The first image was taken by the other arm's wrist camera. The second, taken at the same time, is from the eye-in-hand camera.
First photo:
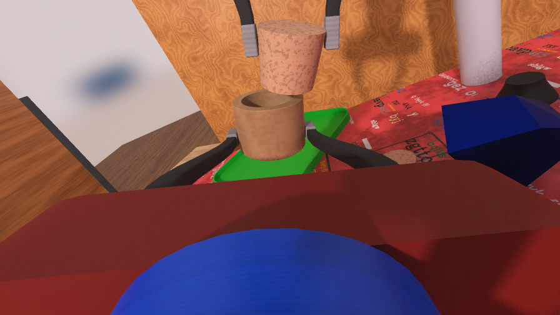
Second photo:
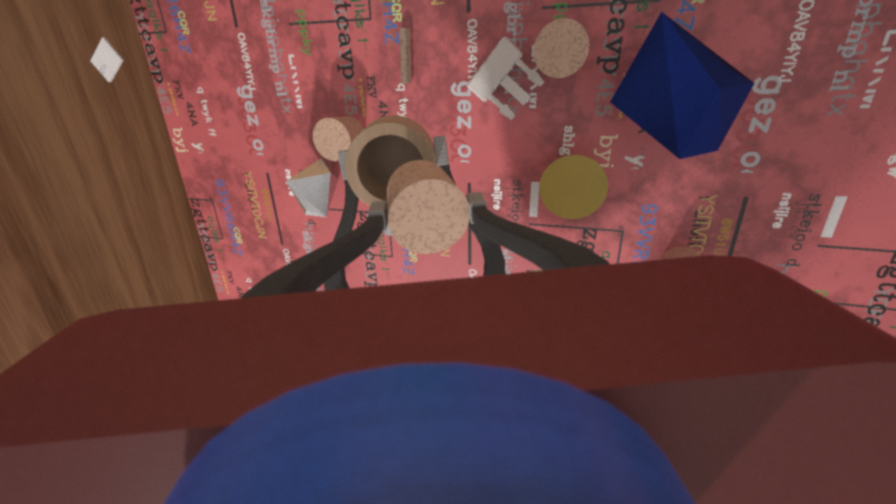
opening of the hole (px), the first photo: x=267, y=98
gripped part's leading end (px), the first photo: x=286, y=83
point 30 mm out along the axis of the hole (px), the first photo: x=261, y=44
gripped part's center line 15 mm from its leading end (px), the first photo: x=289, y=55
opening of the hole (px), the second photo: x=391, y=169
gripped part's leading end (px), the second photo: x=418, y=190
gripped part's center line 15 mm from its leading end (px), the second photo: x=424, y=204
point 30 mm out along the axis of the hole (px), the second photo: x=385, y=185
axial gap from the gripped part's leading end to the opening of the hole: 10.0 mm
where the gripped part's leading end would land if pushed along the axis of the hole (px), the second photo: x=419, y=185
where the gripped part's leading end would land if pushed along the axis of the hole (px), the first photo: x=288, y=101
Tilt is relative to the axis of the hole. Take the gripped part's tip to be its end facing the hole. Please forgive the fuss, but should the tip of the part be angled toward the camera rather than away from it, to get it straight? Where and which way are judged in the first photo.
Yes
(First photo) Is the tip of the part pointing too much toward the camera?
No
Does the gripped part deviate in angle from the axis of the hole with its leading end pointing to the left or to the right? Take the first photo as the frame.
left
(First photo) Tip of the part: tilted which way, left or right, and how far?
8° to the left
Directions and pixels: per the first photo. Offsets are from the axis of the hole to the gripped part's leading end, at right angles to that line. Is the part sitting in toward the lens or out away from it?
in
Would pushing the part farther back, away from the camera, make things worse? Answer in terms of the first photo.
No
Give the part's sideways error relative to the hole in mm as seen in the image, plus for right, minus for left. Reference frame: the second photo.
+13.2 mm
